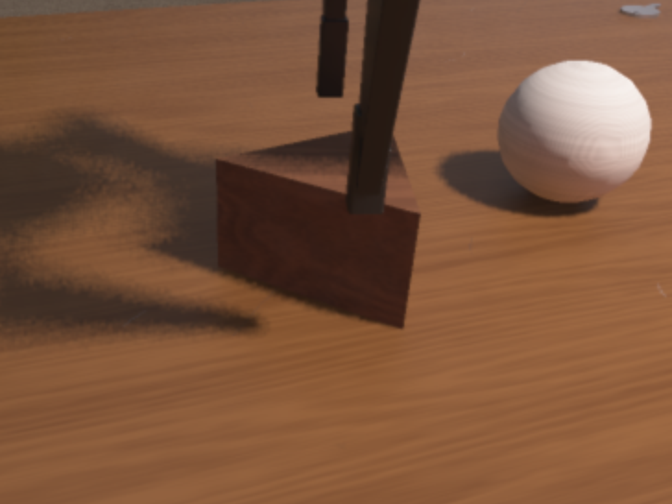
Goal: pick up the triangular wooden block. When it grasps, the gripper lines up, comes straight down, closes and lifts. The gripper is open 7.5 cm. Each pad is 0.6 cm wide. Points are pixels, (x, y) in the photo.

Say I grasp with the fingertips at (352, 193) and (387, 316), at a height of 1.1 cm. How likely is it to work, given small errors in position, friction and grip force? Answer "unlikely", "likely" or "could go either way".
could go either way
